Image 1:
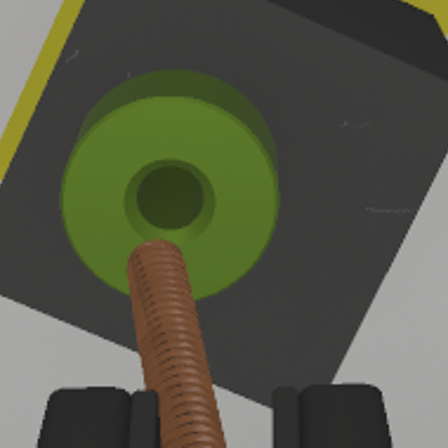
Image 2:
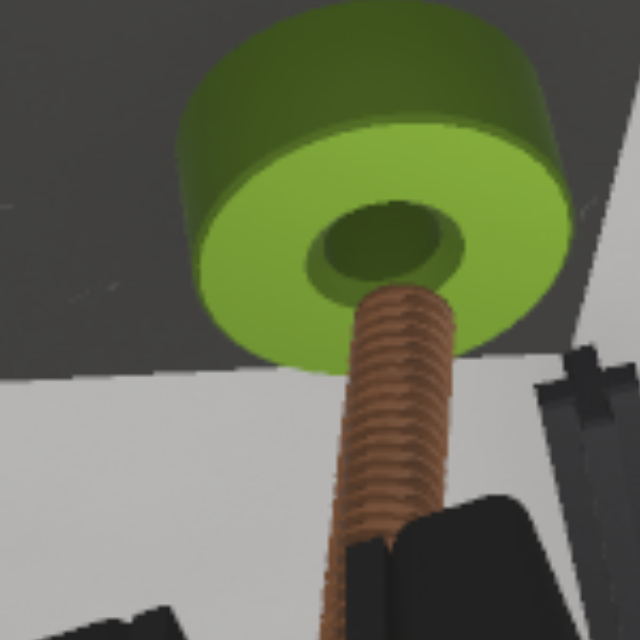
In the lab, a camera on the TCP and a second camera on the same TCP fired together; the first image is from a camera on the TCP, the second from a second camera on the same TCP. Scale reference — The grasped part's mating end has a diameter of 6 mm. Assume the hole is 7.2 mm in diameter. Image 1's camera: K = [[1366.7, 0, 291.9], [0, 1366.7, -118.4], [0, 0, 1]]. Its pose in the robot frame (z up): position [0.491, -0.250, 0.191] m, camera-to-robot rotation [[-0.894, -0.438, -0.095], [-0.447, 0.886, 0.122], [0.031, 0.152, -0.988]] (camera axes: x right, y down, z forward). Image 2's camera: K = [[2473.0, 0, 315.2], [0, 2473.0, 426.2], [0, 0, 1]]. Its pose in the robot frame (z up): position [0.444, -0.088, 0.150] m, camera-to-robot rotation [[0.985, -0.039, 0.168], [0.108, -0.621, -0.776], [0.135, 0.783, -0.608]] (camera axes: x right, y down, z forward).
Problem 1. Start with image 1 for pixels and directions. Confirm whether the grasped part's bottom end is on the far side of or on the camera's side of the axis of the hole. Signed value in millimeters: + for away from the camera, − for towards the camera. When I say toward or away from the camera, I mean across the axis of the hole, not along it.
3

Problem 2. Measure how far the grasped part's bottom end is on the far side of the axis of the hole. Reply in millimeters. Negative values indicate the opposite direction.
3

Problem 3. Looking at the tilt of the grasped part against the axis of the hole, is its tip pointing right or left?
Left

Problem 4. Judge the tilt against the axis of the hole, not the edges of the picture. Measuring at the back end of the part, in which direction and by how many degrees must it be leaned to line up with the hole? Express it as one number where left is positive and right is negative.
+11°

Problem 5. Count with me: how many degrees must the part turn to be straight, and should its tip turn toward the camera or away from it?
8 degrees, away from the camera.

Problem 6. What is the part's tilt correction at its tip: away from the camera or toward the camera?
The tip needs 8° away from the camera.
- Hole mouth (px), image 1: [169, 202]
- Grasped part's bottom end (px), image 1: [155, 263]
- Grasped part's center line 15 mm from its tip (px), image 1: [173, 356]
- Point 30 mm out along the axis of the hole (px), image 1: [149, 338]
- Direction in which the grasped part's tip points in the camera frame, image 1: [-0.20, -0.31, 0.93]
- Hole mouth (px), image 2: [385, 256]
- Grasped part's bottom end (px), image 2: [404, 317]
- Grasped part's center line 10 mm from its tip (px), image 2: [393, 445]
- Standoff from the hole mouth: 8 mm
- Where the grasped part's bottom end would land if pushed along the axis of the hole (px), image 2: [384, 218]
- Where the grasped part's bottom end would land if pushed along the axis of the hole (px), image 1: [160, 232]
